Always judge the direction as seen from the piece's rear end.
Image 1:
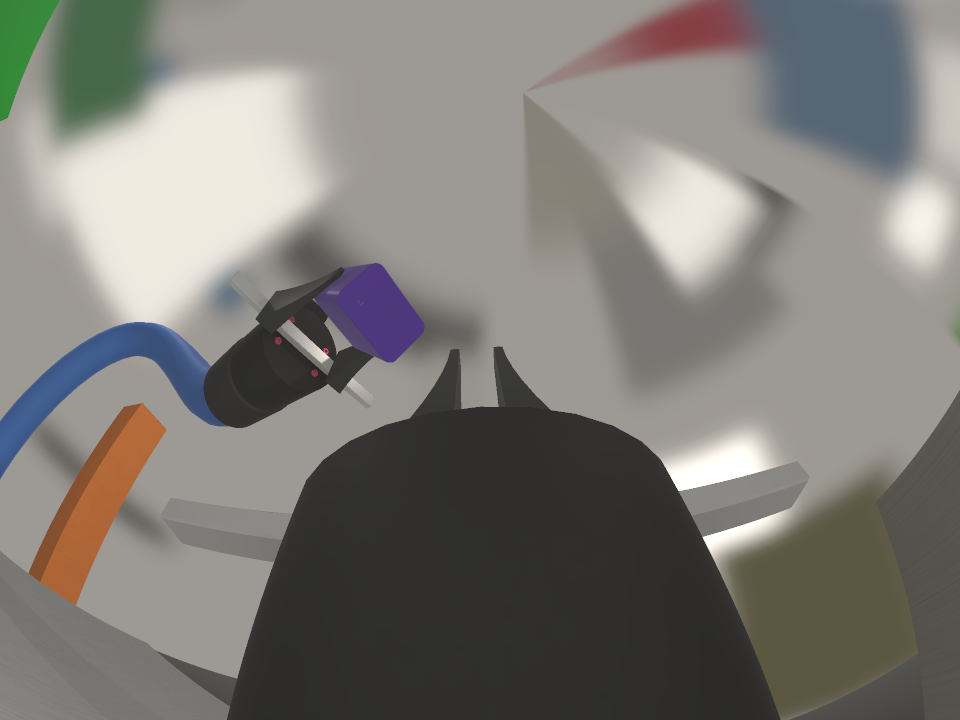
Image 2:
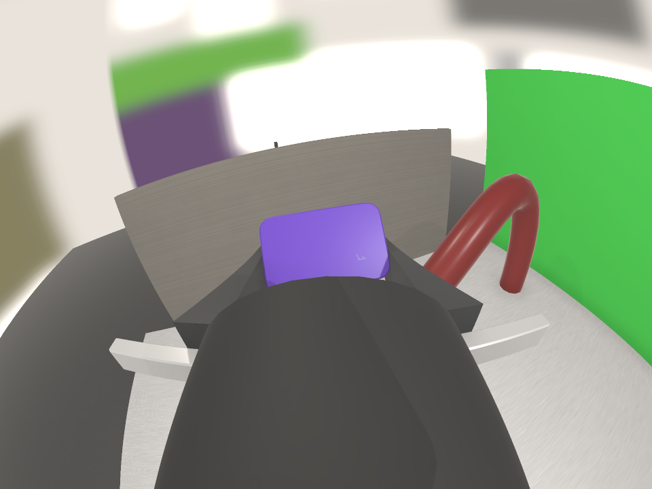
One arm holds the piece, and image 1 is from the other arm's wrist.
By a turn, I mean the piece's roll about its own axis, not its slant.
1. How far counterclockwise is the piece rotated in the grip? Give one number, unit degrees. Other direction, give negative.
5.7
